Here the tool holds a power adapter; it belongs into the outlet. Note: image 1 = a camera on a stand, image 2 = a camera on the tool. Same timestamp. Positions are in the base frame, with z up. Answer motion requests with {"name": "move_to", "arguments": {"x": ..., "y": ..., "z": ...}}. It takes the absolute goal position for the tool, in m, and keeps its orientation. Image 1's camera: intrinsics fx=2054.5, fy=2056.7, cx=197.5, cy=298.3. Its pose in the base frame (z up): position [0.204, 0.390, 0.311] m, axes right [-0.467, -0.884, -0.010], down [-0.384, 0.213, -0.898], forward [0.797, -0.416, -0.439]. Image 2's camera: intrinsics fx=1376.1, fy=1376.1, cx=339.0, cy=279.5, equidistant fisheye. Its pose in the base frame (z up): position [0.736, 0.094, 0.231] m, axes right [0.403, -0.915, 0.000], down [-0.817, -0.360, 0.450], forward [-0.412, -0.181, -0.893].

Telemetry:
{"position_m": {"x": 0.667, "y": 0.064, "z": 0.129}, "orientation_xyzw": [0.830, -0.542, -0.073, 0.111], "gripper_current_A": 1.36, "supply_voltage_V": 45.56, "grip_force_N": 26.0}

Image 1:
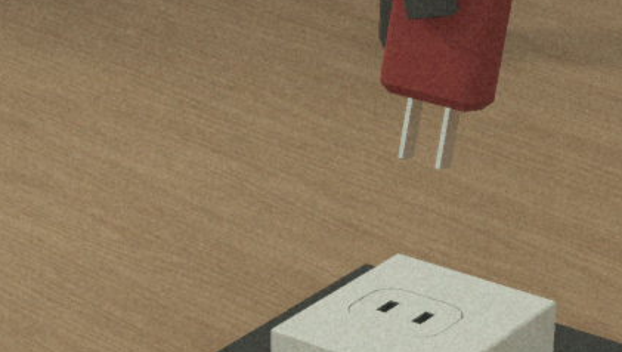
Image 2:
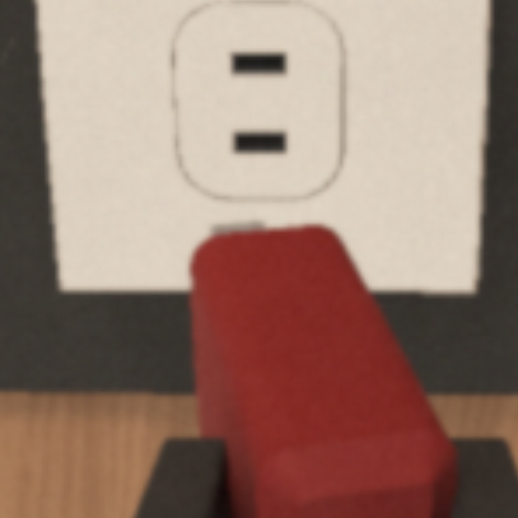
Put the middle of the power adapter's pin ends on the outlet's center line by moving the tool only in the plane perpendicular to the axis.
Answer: {"name": "move_to", "arguments": {"x": 0.671, "y": 0.066, "z": 0.129}}
